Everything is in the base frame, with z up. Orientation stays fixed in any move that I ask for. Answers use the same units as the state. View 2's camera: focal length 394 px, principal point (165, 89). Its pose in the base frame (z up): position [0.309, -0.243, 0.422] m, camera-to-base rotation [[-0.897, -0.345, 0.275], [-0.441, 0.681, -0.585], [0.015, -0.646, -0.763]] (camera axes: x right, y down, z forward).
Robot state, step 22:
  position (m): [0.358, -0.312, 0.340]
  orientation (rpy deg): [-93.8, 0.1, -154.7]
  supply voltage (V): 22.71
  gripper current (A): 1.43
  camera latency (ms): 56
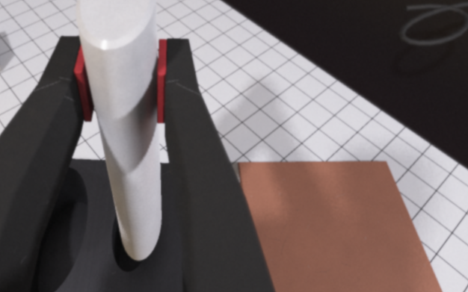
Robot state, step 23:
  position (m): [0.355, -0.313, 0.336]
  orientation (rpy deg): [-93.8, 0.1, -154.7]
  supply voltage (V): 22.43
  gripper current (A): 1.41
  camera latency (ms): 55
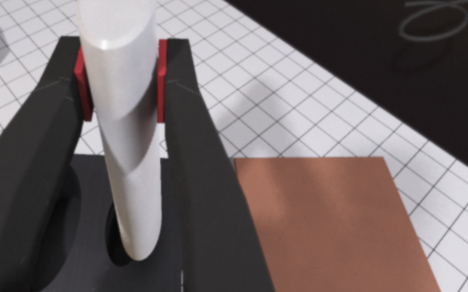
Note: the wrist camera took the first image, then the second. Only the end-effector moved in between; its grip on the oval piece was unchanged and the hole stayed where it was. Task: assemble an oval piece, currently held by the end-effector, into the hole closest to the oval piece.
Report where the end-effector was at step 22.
[0.358, -0.312, 0.340]
